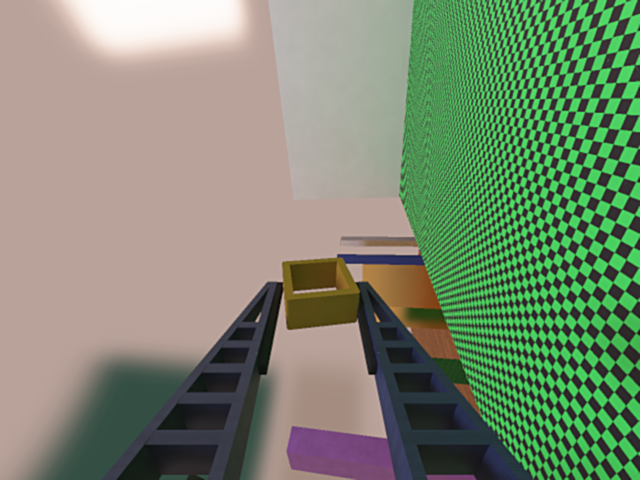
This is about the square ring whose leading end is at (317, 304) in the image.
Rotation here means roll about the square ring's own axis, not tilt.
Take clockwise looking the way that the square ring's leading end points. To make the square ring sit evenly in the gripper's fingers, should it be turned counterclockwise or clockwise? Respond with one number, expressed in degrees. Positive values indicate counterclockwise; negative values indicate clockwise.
-9

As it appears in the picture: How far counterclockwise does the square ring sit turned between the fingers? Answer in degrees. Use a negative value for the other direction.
9

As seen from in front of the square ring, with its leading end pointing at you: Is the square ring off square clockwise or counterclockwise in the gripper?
Clockwise

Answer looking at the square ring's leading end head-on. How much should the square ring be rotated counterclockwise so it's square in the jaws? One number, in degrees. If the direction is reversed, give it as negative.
9
